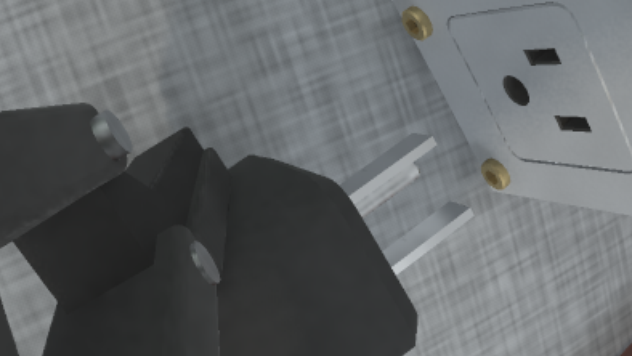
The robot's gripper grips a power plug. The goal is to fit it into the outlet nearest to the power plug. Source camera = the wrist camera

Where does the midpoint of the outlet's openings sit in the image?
(537, 90)
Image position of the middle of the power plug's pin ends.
(429, 168)
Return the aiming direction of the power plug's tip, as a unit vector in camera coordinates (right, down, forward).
[0.81, -0.57, 0.14]
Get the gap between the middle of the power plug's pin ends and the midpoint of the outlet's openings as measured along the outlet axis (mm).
24.6 mm
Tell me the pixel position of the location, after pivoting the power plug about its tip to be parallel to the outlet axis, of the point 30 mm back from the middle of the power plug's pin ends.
(280, 286)
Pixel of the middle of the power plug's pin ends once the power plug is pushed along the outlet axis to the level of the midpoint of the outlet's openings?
(531, 86)
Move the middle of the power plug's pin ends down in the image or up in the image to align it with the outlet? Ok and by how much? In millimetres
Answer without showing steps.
Down, 1.2 mm
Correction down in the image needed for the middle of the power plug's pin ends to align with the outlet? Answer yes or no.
Yes
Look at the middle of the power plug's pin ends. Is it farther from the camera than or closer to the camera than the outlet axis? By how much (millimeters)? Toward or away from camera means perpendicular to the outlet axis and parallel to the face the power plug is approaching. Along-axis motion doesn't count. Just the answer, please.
Farther, 0.7 mm
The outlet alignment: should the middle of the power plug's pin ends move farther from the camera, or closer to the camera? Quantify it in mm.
Closer, 0.7 mm
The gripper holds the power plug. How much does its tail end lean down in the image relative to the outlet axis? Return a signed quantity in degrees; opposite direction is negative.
-2.3
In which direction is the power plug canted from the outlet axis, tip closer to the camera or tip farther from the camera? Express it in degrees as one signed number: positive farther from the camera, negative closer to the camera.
-4.6
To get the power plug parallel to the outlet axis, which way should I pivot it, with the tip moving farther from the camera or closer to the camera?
Farther
